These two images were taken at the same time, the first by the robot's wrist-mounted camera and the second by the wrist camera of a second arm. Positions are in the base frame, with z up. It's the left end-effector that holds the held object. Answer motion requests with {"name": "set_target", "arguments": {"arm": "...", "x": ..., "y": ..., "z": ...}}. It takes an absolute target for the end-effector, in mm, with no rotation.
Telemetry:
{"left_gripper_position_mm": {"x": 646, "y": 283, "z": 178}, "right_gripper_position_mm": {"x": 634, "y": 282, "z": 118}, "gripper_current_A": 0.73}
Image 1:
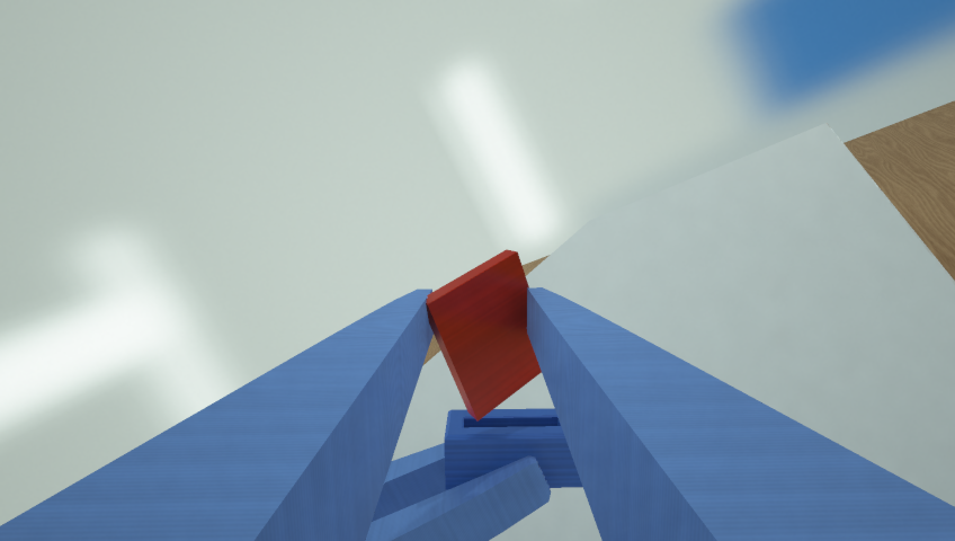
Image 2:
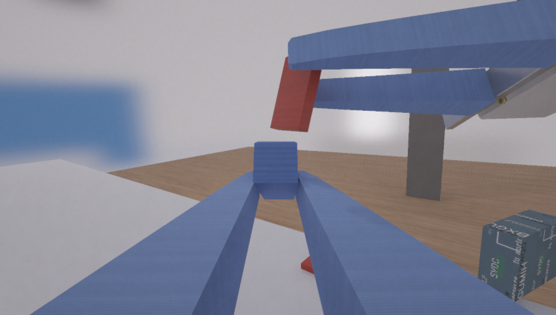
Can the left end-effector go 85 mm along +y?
{"name": "set_target", "arguments": {"arm": "left", "x": 646, "y": 368, "z": 178}}
